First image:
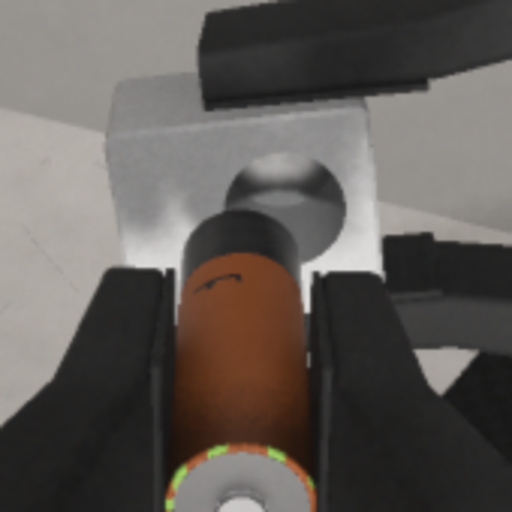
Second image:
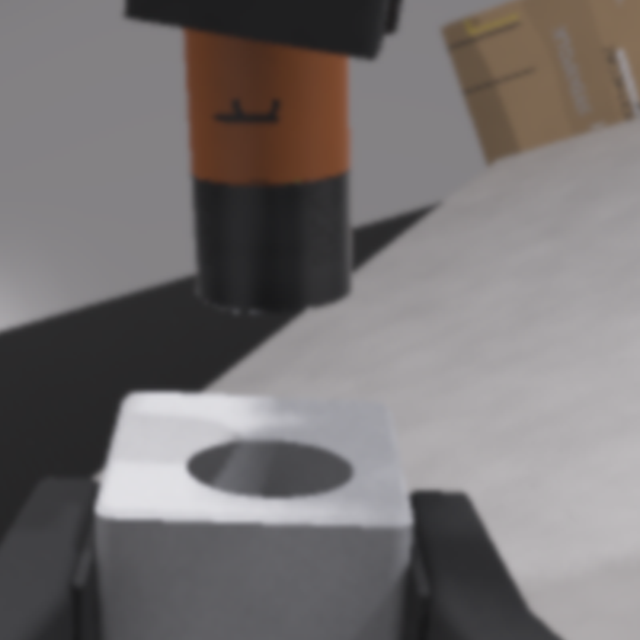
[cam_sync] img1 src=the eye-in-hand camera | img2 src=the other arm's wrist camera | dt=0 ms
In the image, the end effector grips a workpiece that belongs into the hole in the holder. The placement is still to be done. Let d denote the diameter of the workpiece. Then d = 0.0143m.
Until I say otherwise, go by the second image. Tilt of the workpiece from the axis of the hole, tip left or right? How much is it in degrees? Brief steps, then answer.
Tip at (275, 295)
20 mm back along its center line: (266, 70)
If it were straight, that would be at (282, 70)
The difference has a component of 15.8 px left
At about 11.44 px/mm, that's 15.8 / 11.44 = 1.4 mm
Its rear end leans asin(1.4 / 20) = 4° that way, so its tip points right
Answer: Right, 4°
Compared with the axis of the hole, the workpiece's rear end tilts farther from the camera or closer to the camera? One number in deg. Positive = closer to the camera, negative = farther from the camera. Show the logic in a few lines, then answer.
Tip at (275, 295)
20 mm back along its center line: (266, 70)
If it were straight, that would be at (282, 70)
The difference has a component of 0.5 px farther from the camera
At about 1.55 px/mm, that's 0.5 / 1.55 = 0.3 mm
Its rear end leans asin(0.3 / 20) = 1° that way, so its tip points closer to the camera
Answer: -1
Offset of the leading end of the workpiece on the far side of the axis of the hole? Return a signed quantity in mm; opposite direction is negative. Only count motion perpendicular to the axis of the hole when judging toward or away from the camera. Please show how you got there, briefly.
The second image: tip at (275, 295), hole at (269, 468)
The first image: tip at (241, 261), hole at (285, 210)
Let g be the gap along the axis, d the offset away from the second image's camera, and s the offset to the right in the second image
s ≈ 0.0 mm
In the second image it looks 15.9 mm out along the axis: 0.94 g + 0.35 d = 15.9
In the first image it looks -5.8 mm across the axis (right is positive): -1.0 d - 0.01 s = -5.8
Solving: g = 14.8 mm, d = 5.8 mm
Answer: 5.8
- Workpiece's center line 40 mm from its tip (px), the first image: (241, 448)
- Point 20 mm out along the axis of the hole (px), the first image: (291, 274)
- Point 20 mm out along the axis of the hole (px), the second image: (277, 254)
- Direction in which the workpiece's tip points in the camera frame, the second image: [0.03, 0.91, 0.41]
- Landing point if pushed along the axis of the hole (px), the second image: (269, 446)
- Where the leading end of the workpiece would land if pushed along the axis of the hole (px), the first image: (239, 215)
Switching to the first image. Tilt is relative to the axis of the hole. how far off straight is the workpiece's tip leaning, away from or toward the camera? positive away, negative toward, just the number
-4°
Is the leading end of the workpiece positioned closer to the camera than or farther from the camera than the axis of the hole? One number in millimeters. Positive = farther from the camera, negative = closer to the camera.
0.4
